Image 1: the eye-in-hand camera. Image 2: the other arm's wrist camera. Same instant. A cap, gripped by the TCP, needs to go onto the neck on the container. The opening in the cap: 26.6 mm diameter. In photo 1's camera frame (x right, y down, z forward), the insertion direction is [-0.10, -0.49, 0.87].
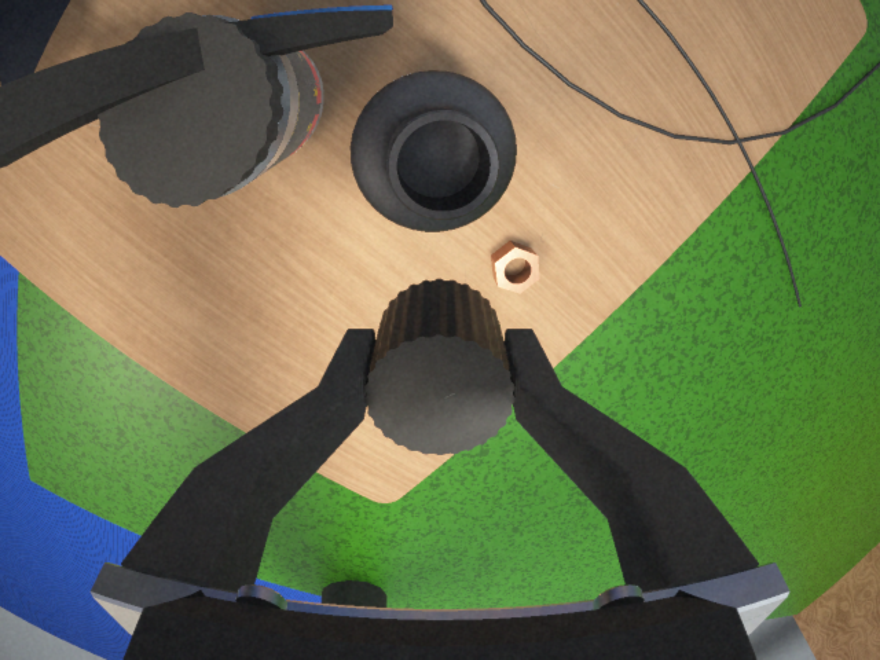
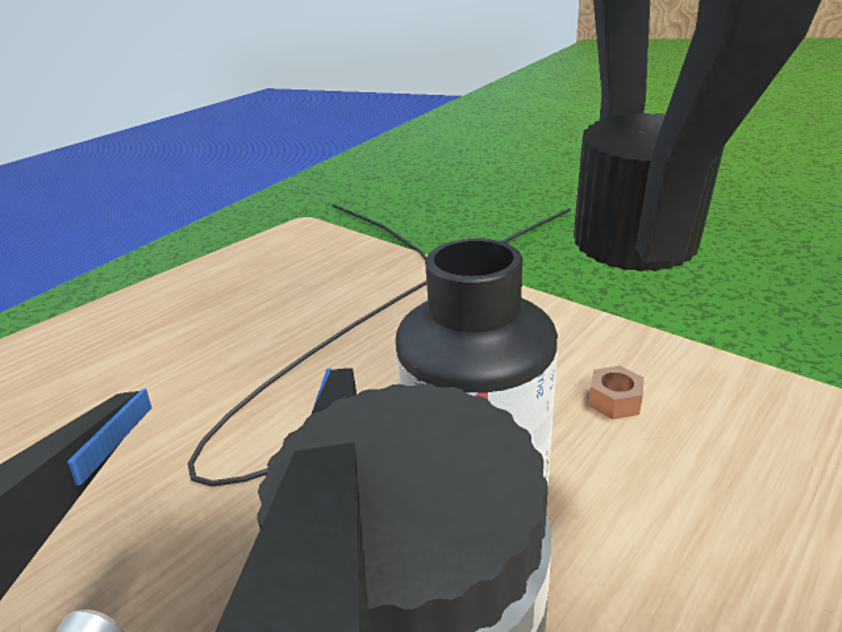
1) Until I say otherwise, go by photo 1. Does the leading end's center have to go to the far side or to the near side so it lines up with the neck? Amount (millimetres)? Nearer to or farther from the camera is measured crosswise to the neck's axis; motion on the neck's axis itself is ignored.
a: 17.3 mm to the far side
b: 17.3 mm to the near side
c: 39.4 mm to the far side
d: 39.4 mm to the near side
d
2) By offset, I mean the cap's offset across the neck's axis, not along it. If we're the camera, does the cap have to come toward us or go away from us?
toward us
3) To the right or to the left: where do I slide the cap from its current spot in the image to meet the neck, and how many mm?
To the right, 12.3 mm
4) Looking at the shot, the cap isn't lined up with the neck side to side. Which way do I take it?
Right
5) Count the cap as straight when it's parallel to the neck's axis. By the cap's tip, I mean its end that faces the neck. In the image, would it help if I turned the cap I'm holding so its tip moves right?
No
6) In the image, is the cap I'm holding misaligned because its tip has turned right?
Yes
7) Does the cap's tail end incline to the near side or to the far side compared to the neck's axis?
Near side
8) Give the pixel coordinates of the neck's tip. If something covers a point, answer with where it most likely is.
[444, 166]
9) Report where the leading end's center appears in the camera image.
[439, 334]
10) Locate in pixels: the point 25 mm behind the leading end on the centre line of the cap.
[439, 395]
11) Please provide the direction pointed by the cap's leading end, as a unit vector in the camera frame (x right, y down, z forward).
[0.00, -0.48, 0.88]
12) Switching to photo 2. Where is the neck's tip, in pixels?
[473, 257]
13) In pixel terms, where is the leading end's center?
[634, 238]
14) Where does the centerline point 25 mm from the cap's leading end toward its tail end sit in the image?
[650, 143]
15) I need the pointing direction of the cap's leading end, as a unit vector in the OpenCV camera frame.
[0.08, 0.79, 0.60]
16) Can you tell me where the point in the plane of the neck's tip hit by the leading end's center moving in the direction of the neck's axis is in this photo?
[633, 249]
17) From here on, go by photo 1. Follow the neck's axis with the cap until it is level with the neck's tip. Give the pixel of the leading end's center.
[438, 329]
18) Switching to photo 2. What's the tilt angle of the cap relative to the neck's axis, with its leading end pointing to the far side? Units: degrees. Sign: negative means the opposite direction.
6
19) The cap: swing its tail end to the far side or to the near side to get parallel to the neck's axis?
Far side
